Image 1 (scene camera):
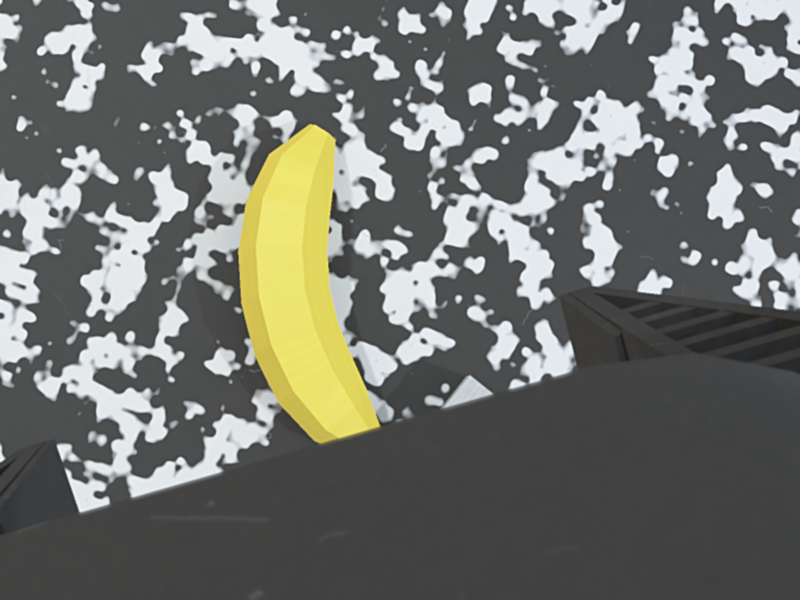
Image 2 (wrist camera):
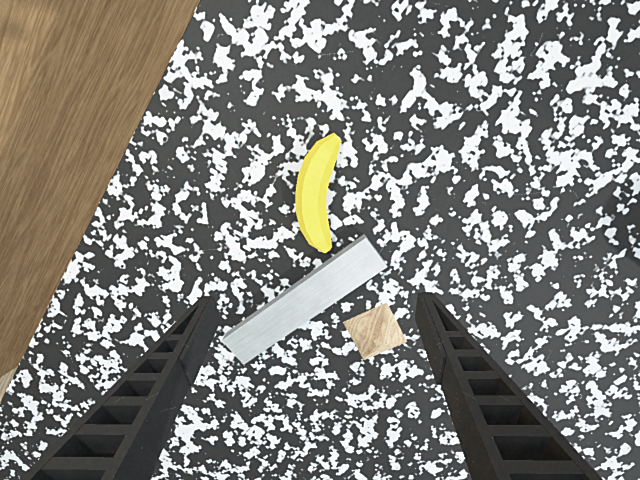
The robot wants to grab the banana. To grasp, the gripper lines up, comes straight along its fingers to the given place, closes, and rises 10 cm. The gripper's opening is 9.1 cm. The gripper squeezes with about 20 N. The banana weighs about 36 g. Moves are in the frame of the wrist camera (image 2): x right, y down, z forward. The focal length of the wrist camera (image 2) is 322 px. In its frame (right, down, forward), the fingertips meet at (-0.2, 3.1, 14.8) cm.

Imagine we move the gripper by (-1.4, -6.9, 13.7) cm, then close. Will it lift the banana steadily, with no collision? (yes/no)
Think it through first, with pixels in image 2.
Open fingertips: (251, 198) and (353, 194)
Their height above the table: 0.5 cm
Way in: clear.
The fingers overlap it by 2.1 cm from their tips.
Width at the pads: 2.7 cm
Once gripped, the pads press on it head-on.
Weight: about 36 g
Center of mass: (315, 195)
The pads can hold that.
Answer: yes

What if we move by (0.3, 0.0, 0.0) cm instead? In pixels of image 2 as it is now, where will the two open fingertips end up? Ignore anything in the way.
(223, 308) and (421, 305)

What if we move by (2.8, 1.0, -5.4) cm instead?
(256, 380) and (571, 379)
